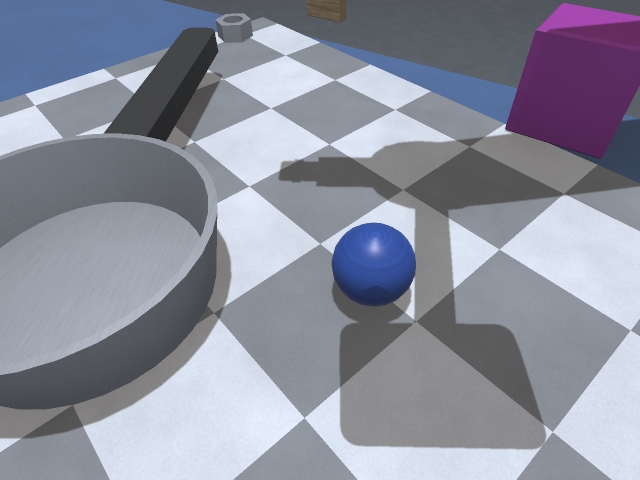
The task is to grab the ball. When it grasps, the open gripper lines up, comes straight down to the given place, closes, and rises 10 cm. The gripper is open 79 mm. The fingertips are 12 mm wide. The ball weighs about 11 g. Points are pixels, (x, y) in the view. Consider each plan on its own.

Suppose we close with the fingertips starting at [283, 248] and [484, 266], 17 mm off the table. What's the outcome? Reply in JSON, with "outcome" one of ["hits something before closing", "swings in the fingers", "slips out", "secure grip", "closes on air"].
{"outcome": "secure grip"}

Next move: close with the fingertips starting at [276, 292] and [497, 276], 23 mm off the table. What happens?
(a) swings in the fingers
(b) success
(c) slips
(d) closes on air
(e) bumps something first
c

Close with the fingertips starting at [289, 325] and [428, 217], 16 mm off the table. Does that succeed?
Yes.

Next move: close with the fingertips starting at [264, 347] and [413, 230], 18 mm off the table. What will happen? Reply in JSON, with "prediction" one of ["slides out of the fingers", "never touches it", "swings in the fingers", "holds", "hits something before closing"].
{"prediction": "holds"}

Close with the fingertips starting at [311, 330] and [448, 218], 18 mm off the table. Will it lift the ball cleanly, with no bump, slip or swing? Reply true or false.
true
